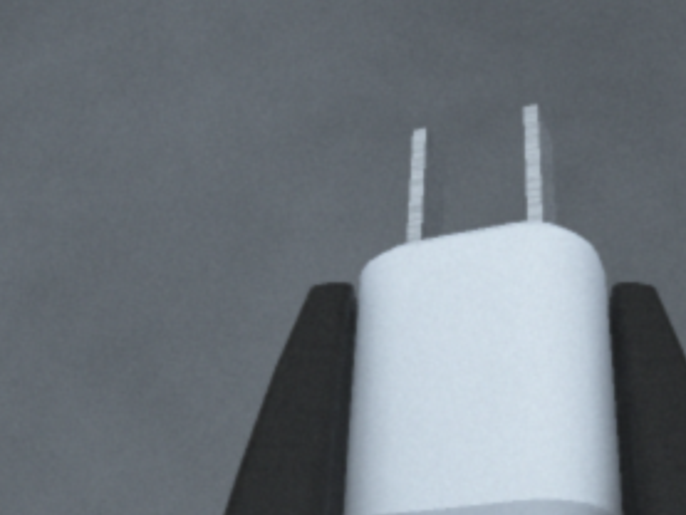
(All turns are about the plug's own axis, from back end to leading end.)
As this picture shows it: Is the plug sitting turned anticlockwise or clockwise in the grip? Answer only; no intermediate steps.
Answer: anticlockwise
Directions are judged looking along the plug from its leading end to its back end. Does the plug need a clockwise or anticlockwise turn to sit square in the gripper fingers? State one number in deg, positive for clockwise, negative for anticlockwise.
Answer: -17
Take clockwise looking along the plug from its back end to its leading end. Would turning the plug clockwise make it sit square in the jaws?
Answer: yes
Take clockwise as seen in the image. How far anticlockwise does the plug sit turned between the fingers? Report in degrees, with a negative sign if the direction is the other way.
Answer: 17
